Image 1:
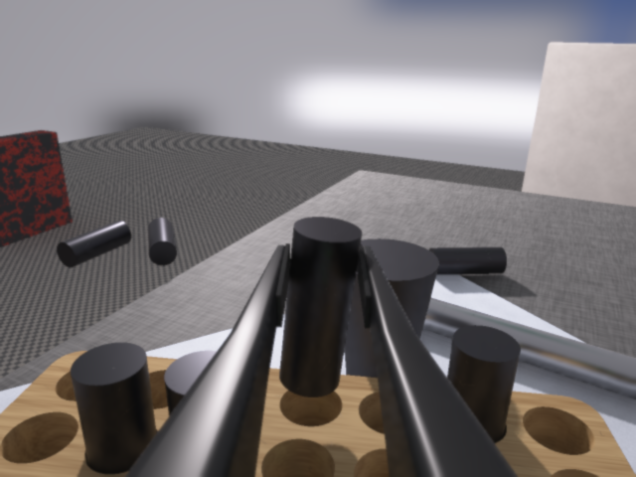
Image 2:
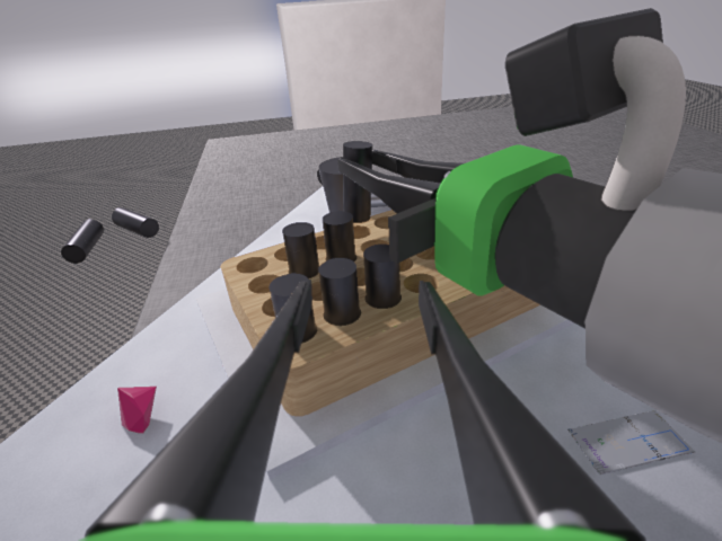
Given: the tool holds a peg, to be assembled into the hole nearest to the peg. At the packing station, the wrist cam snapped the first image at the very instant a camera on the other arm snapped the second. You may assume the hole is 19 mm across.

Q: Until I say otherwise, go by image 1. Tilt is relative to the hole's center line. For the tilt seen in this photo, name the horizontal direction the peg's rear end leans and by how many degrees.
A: Right, 5°

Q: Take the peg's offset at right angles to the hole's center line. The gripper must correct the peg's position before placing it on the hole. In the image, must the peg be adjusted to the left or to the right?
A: To the right

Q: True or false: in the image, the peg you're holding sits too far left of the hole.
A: True

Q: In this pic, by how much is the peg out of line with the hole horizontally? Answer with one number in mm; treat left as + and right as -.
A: +0.6 mm

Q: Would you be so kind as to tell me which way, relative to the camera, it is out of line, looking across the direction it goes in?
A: Toward the camera

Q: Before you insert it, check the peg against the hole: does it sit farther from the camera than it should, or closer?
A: Closer

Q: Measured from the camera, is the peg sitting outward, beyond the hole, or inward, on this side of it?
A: Inward
